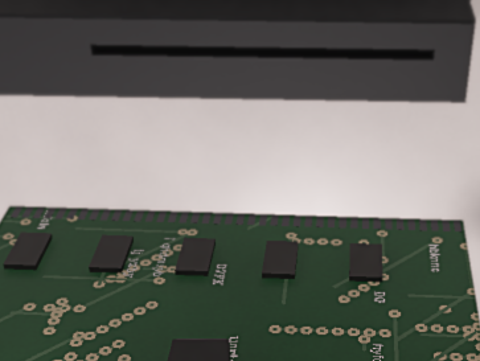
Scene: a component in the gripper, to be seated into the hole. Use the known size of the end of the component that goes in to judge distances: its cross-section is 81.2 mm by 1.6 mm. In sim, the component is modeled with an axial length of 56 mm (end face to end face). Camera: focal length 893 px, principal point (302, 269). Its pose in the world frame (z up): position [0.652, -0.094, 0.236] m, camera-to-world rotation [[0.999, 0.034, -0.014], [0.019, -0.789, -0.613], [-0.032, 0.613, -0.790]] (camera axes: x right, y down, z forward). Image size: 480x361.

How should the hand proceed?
It's lined up and straight, so slide it straight in.
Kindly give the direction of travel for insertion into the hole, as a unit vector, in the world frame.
[0.00, 0.00, -1.00]
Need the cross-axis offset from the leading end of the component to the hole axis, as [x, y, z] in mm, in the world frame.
[0.2, 0.2, 0.0]
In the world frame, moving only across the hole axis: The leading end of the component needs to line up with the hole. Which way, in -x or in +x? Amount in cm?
0.02 cm +x
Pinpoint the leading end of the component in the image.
(234, 215)
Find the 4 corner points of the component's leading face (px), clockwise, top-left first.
(19, 205), (452, 218), (451, 226), (21, 212)
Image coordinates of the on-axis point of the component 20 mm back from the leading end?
(219, 283)
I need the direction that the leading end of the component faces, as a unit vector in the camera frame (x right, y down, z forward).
[0.06, -0.59, 0.80]
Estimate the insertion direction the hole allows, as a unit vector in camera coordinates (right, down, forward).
[0.03, -0.61, 0.79]
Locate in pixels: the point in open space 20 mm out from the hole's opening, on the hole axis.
(255, 90)
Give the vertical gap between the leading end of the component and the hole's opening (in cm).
6.89
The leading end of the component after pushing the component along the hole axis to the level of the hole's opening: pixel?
(260, 53)
